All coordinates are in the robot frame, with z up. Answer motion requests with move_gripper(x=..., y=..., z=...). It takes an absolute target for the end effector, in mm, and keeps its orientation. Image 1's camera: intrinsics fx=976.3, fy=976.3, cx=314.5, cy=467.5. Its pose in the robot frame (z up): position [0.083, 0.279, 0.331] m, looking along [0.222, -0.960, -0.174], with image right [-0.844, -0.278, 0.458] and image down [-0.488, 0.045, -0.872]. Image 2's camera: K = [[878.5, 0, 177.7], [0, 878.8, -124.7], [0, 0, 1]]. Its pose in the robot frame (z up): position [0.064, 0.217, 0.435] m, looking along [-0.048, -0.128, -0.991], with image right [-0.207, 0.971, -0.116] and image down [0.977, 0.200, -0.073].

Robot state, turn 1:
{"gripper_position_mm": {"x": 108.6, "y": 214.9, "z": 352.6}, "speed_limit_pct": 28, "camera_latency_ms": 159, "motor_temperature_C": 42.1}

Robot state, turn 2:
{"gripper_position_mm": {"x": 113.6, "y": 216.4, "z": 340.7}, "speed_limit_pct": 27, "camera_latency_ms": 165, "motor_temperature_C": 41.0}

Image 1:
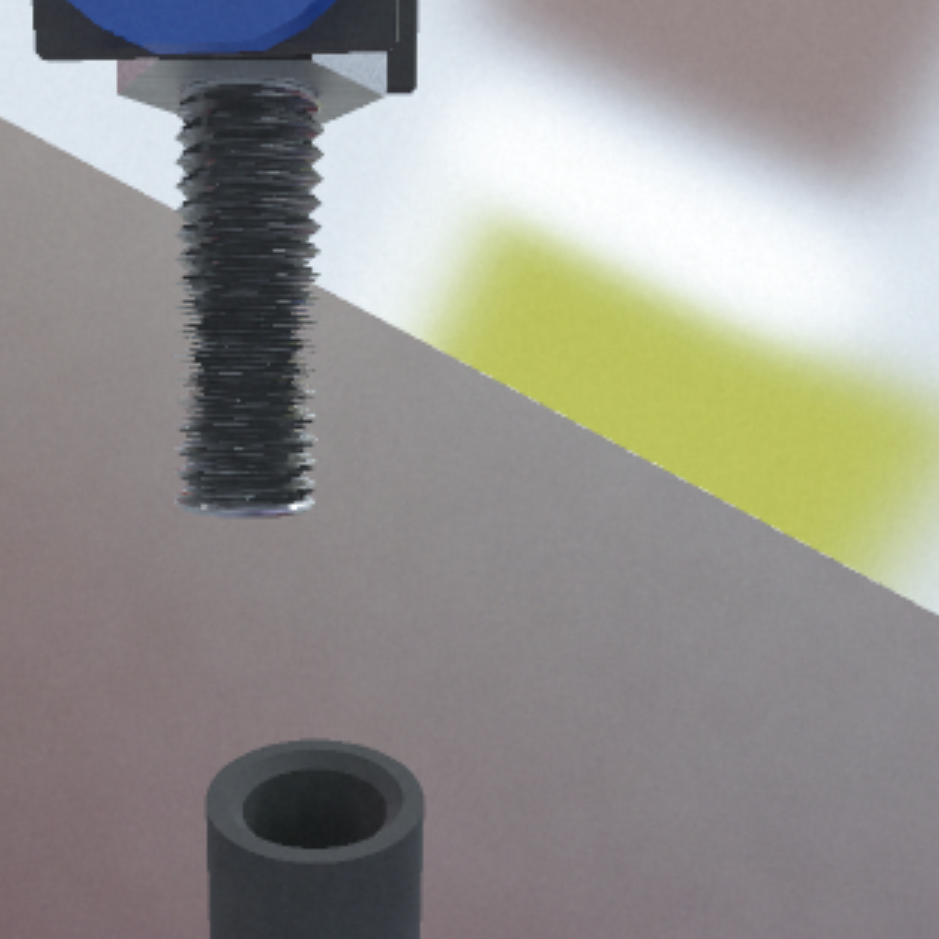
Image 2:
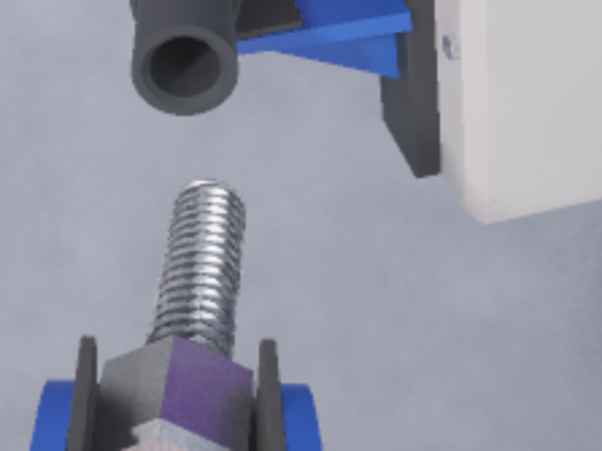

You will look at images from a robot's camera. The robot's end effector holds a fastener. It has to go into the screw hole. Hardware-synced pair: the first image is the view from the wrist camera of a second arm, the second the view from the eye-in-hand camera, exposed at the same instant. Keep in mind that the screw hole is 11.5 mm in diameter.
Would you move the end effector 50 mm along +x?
move_gripper(x=163.6, y=216.4, z=340.7)
